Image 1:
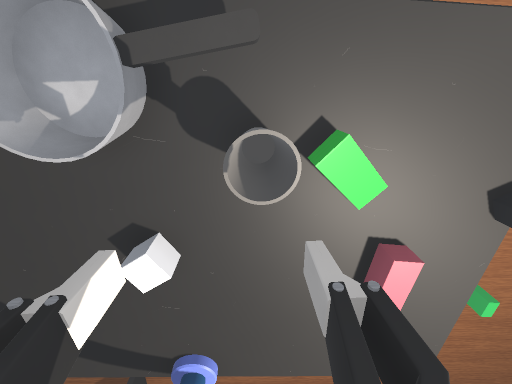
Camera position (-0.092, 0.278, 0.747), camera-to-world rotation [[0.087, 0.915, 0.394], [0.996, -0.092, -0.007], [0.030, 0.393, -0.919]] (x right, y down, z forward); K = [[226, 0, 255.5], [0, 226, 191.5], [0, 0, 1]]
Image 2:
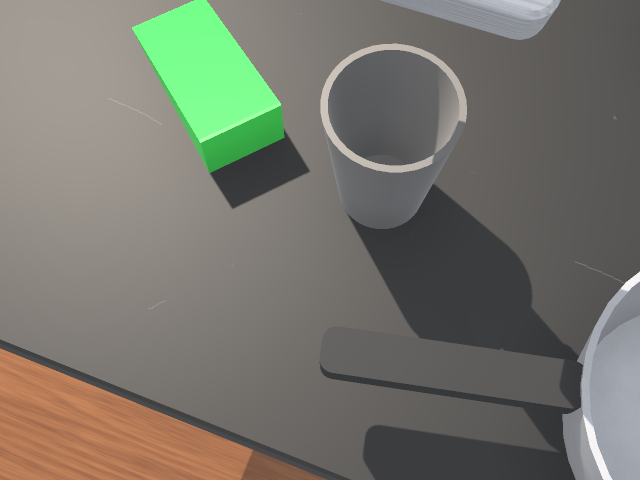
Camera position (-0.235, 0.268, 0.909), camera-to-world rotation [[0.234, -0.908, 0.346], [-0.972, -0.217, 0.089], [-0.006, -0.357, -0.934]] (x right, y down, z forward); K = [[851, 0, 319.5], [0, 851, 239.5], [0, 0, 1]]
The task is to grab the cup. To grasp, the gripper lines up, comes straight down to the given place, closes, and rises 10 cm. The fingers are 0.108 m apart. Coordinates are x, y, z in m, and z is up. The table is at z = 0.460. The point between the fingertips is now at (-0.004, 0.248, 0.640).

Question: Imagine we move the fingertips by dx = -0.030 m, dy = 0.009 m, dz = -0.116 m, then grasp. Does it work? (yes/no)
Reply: no

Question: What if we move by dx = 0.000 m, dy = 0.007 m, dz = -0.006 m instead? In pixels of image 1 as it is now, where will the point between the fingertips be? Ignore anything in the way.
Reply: (225, 254)

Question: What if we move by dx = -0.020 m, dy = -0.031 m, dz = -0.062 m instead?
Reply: (182, 194)

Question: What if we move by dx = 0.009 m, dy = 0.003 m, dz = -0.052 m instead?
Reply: (227, 227)

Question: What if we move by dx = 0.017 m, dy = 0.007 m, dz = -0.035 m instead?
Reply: (232, 248)
